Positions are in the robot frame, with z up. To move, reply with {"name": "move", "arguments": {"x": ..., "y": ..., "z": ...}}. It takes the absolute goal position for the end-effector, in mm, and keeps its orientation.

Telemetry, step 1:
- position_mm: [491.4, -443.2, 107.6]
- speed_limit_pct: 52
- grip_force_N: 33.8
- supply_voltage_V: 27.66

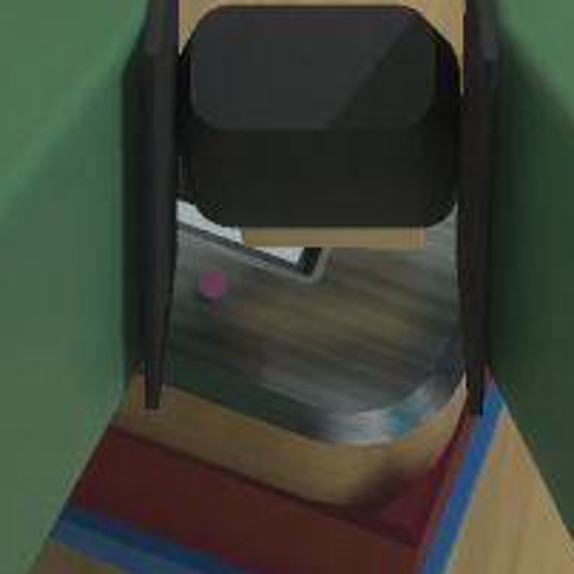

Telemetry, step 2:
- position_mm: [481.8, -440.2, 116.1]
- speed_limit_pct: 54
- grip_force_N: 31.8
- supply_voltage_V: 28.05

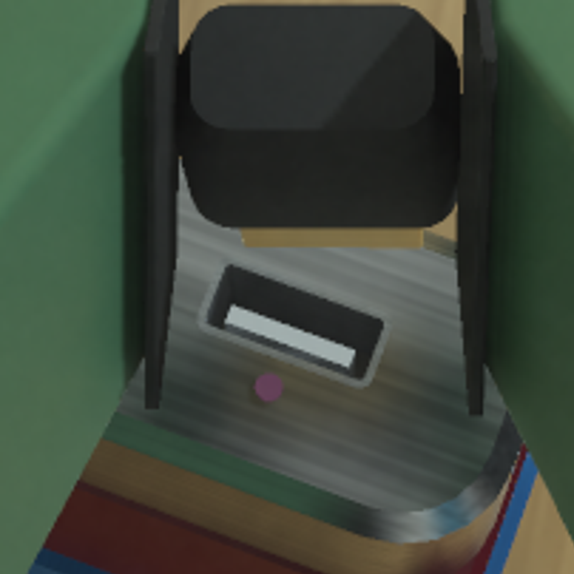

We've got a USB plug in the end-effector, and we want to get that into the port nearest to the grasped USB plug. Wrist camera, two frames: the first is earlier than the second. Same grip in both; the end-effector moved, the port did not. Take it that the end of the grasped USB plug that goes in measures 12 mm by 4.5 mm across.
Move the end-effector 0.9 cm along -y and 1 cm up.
{"name": "move", "arguments": {"x": 481.8, "y": -449.2, "z": 126.1}}
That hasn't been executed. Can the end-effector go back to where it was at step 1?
{"name": "move", "arguments": {"x": 491.4, "y": -443.2, "z": 107.6}}
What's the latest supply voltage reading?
28.05 V
